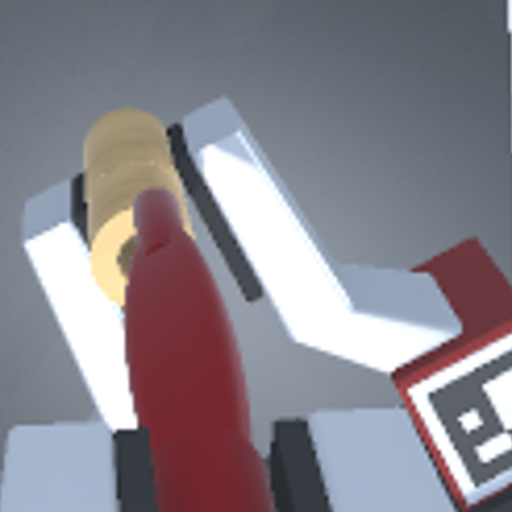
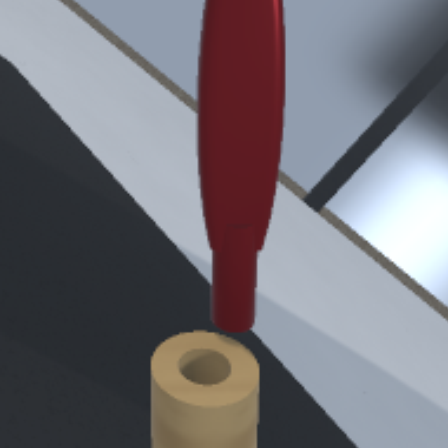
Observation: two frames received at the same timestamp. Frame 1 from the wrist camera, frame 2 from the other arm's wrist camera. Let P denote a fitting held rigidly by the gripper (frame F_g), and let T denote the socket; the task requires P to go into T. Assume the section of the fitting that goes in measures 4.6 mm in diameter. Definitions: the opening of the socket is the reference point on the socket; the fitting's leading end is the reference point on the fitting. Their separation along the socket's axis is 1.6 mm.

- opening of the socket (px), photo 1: [143, 259]
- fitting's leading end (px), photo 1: [155, 209]
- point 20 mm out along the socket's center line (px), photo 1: [164, 394]
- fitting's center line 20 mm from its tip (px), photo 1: [176, 321]
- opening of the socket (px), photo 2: [204, 366]
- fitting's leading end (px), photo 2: [232, 320]
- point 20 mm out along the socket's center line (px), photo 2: [207, 178]
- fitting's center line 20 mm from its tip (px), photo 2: [238, 138]
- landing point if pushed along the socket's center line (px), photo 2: [232, 333]
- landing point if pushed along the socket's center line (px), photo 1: [154, 201]
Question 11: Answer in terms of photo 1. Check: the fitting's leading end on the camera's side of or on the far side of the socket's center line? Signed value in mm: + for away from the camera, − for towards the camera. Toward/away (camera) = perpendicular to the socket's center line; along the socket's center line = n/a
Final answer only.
-5.7
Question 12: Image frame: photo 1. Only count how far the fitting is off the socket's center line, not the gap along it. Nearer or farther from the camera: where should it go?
farther
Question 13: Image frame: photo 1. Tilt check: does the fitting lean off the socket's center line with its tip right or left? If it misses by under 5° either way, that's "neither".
neither
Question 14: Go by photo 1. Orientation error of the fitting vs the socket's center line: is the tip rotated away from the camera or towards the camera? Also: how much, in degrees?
3.4° away
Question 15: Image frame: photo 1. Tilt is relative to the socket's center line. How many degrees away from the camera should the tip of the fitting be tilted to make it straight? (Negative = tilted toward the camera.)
-3.4°
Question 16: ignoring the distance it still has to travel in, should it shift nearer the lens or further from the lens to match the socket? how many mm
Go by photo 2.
nearer the lens, 5.3 mm
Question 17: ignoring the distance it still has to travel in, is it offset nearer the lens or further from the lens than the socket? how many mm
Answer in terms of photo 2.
further from the lens, 5.3 mm
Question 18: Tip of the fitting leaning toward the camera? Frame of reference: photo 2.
Yes
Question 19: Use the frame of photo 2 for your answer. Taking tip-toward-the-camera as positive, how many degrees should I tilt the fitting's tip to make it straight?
-3.4 degrees
